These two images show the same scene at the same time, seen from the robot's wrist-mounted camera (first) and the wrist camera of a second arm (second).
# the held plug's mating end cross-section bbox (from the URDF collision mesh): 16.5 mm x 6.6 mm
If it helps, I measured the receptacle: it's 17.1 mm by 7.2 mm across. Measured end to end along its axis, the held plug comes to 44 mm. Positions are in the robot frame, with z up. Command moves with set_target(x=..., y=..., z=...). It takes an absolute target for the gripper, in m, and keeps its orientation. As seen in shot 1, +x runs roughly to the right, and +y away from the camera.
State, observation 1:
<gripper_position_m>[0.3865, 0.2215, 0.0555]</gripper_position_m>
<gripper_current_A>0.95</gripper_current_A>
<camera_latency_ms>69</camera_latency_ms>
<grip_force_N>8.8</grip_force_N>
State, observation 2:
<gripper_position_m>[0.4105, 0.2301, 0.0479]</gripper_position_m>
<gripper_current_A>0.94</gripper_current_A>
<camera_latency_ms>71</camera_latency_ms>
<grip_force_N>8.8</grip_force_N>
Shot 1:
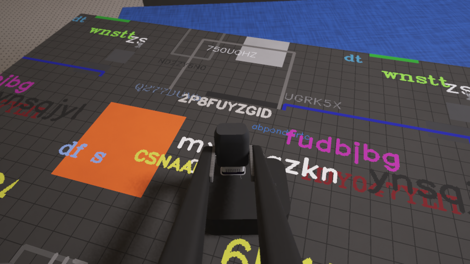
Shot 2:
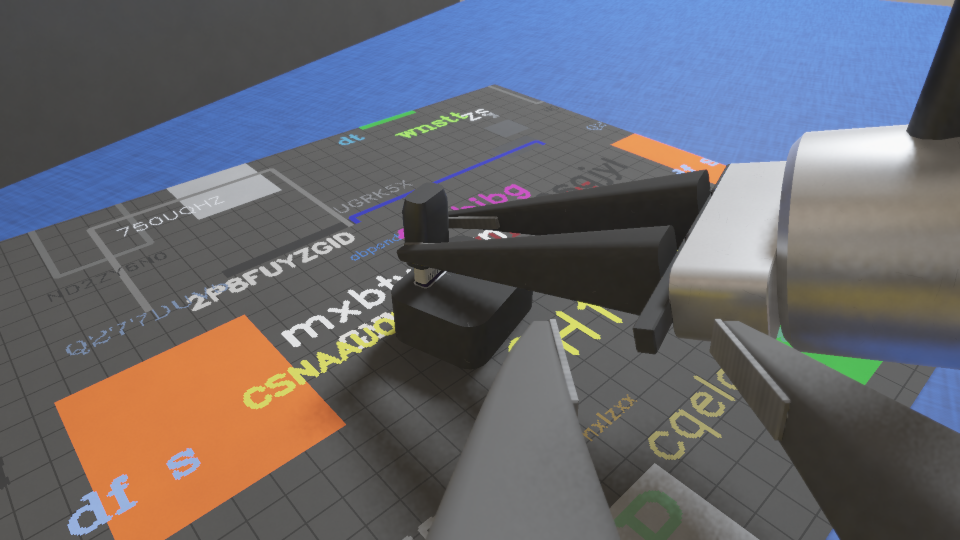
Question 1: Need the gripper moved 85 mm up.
set_target(x=0.4105, y=0.2301, z=0.1329)
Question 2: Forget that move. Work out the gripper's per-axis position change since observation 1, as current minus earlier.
[0.0240, 0.0086, -0.0076]
